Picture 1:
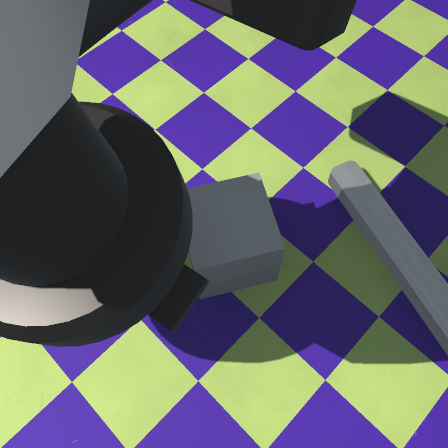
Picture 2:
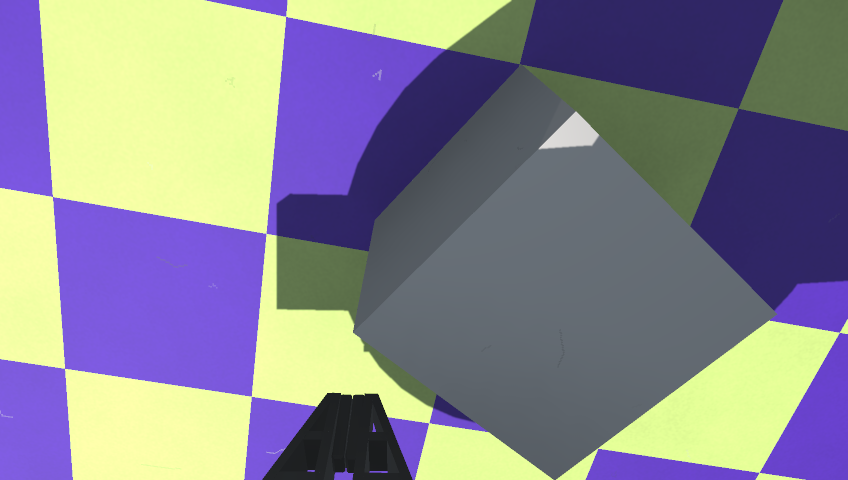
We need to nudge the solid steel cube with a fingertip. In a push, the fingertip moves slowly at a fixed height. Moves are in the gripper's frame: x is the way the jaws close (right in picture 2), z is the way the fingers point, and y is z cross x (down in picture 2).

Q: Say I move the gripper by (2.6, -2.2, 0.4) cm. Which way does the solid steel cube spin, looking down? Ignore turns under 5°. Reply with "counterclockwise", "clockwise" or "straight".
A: counterclockwise
